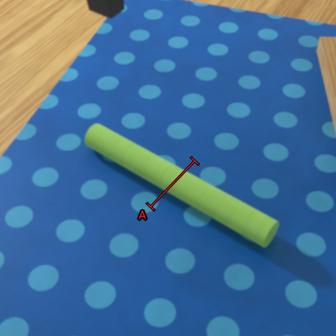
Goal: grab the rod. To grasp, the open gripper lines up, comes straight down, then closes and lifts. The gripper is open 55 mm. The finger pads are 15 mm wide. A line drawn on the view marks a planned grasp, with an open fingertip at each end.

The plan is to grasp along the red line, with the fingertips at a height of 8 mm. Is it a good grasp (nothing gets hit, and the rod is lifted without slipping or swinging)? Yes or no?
Yes
